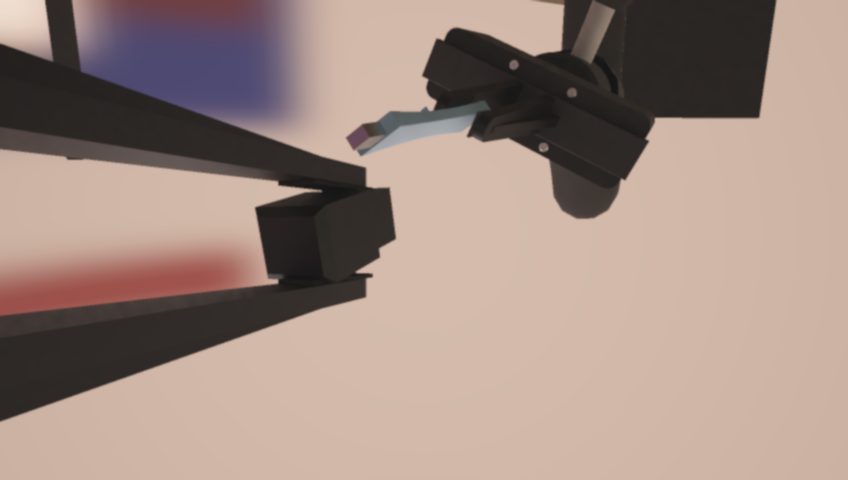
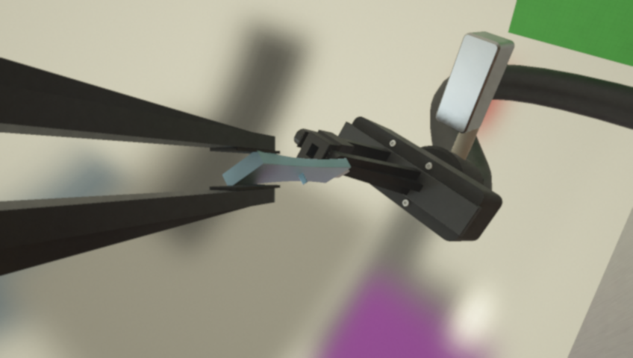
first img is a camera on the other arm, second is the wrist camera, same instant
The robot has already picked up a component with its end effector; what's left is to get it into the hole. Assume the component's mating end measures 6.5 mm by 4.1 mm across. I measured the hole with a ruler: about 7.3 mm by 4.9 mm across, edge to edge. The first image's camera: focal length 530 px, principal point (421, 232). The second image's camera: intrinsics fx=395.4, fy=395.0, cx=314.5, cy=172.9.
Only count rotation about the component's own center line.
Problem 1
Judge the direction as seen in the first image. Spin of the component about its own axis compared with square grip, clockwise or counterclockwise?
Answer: clockwise
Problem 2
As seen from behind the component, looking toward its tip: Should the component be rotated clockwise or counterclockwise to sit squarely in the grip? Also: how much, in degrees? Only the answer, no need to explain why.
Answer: 31° clockwise
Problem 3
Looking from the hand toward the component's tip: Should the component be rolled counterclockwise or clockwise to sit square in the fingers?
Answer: clockwise
